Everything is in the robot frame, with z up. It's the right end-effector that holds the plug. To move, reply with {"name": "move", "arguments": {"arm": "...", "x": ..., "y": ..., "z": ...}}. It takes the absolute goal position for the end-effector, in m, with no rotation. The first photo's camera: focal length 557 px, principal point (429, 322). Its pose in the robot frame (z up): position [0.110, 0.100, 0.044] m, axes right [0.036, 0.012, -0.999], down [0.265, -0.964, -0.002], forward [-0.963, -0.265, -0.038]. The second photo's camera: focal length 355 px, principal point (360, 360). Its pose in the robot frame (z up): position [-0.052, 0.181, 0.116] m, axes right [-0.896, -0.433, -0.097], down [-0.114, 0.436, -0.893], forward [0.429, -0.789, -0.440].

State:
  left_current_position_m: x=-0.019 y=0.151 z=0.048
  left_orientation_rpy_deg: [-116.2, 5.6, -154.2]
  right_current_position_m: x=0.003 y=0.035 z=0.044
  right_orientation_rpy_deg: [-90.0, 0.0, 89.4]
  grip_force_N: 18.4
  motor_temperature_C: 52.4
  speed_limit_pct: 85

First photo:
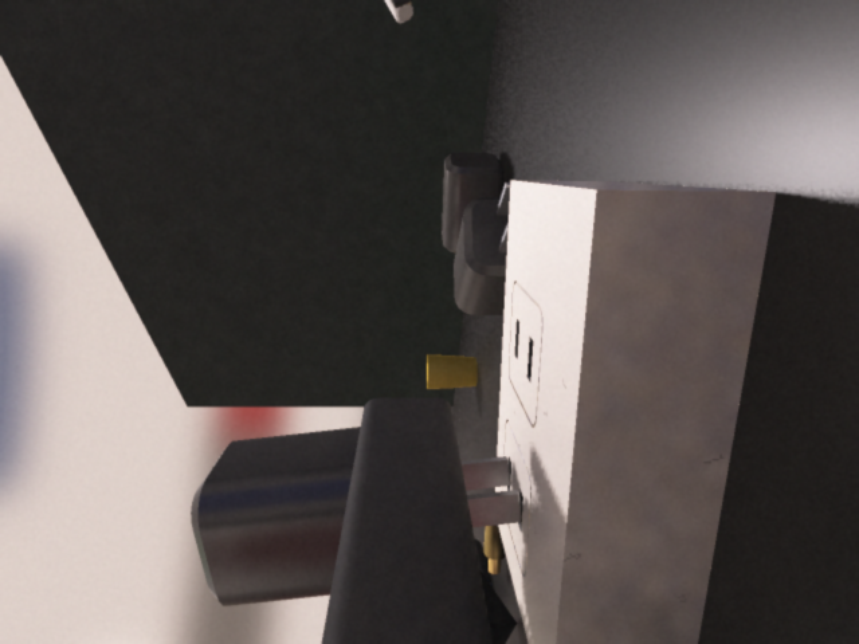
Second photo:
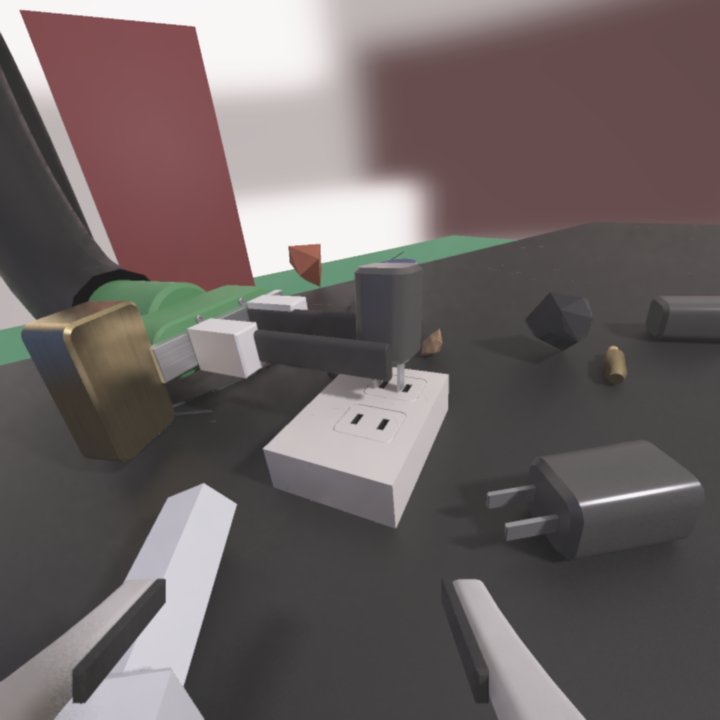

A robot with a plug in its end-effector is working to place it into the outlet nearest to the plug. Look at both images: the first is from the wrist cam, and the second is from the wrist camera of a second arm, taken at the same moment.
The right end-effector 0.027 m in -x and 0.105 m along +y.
{"name": "move", "arguments": {"arm": "right", "x": -0.024, "y": 0.140, "z": 0.044}}

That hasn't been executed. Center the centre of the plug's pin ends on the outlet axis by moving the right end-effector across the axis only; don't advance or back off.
{"name": "move", "arguments": {"arm": "right", "x": 0.001, "y": 0.032, "z": 0.044}}
